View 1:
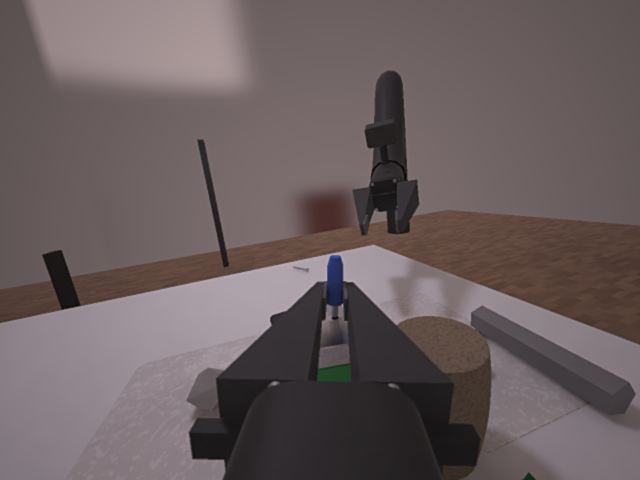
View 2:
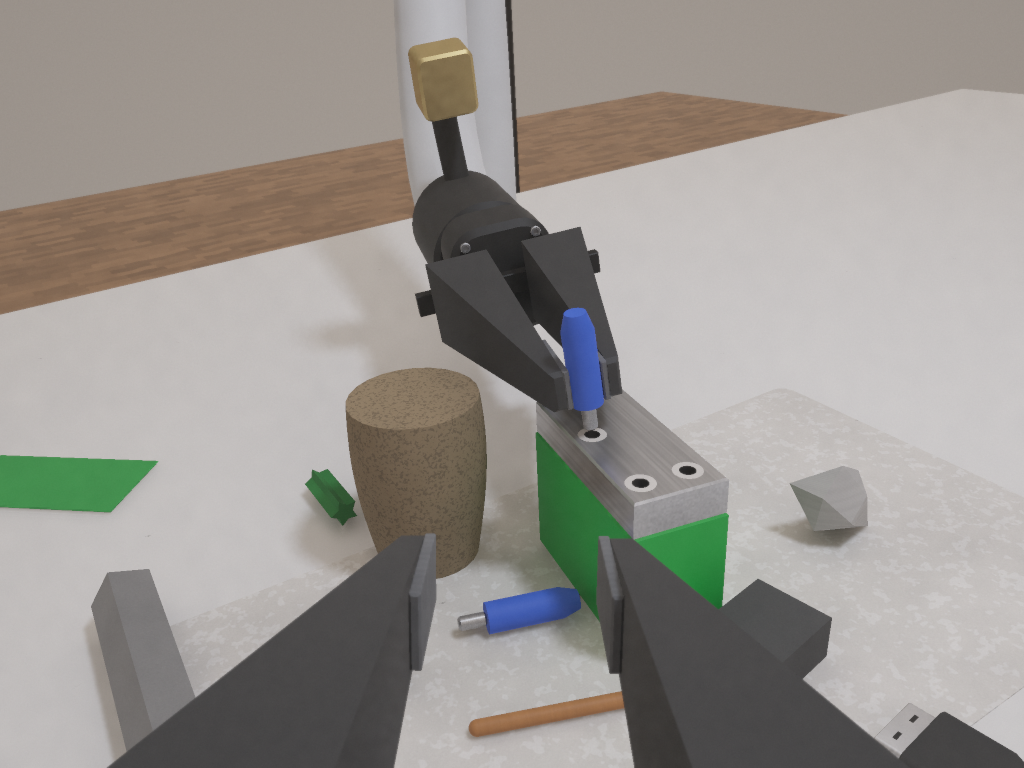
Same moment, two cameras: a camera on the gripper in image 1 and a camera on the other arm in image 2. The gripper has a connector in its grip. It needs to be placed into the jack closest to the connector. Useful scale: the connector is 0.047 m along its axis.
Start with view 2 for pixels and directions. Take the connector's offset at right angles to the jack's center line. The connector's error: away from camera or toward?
Away from the camera.
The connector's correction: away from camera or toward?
Toward the camera.
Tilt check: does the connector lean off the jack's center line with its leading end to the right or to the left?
right
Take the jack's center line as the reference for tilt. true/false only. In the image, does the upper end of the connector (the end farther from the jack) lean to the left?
true
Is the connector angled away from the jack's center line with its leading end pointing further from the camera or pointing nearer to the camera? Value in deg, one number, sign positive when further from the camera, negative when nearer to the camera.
2
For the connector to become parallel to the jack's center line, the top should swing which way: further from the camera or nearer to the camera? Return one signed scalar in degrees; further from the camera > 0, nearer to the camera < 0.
2
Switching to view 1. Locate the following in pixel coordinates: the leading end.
[334, 316]
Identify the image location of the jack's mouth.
[335, 317]
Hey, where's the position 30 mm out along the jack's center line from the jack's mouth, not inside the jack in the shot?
[330, 281]
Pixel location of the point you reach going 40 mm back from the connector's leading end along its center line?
[335, 266]
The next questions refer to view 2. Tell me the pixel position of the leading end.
[591, 427]
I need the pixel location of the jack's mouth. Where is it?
[592, 434]
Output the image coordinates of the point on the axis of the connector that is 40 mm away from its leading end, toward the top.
[577, 331]
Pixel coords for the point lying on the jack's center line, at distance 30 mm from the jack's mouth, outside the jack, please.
[591, 361]
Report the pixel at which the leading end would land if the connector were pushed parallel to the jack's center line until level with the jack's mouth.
[591, 433]
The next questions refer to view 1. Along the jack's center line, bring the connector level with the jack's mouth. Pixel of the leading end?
[335, 318]
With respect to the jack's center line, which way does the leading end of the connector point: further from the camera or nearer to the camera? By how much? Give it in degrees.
0°
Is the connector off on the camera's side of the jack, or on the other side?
the camera's side
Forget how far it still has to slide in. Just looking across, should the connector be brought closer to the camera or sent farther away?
farther away
